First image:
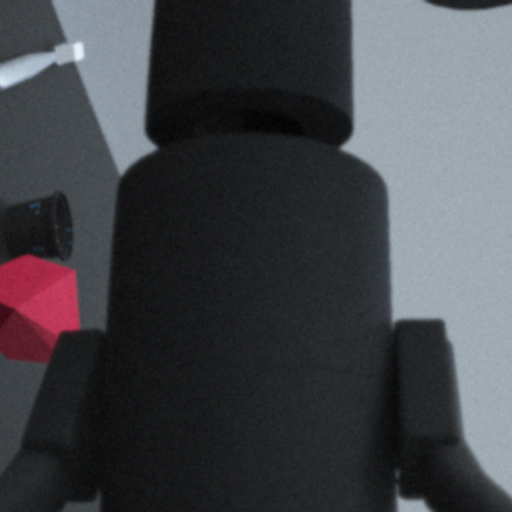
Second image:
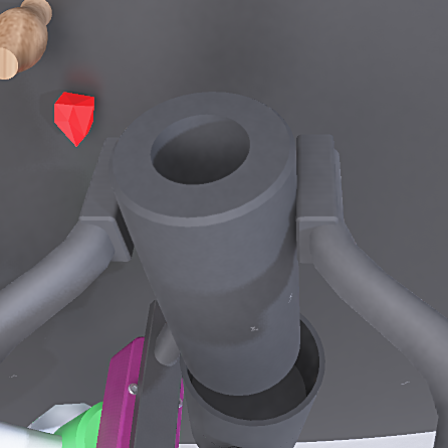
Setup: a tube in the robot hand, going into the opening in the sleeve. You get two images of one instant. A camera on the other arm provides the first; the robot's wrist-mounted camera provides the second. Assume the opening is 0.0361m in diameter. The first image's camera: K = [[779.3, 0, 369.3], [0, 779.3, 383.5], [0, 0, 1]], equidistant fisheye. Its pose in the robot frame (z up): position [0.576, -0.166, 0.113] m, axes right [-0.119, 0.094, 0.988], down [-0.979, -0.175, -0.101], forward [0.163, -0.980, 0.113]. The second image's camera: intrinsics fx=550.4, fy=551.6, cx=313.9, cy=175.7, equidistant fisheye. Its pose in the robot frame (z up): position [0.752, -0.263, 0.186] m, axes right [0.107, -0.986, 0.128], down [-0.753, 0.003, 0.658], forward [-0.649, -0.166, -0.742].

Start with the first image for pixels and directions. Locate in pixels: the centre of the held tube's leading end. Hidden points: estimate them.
(248, 131)
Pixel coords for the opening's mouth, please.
(252, 199)
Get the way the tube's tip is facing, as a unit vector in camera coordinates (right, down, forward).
[0.02, 1.00, -0.06]
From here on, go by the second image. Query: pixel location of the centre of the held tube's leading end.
(240, 339)
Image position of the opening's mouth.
(252, 357)
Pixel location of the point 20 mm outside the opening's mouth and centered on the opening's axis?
(256, 322)
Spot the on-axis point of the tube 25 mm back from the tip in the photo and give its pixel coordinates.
(228, 288)
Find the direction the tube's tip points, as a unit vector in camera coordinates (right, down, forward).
[-0.01, 0.69, 0.73]
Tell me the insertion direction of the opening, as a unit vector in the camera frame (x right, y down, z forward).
[-0.14, 0.68, 0.72]
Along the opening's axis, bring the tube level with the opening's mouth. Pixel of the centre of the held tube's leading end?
(239, 355)
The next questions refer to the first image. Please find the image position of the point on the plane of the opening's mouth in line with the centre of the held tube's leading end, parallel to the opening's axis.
(246, 189)
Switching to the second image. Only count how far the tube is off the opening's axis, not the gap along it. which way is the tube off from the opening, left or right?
left
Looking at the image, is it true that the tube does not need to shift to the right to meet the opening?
No
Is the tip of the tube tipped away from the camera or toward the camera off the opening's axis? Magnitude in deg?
0°
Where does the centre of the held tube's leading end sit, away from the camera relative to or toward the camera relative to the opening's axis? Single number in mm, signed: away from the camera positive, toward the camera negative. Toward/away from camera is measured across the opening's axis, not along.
0.2
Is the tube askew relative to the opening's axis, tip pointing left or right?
right
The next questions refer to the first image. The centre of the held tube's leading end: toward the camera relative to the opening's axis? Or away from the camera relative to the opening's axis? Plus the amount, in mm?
3.6 mm toward
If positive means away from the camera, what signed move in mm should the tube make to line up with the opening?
+3.6 mm
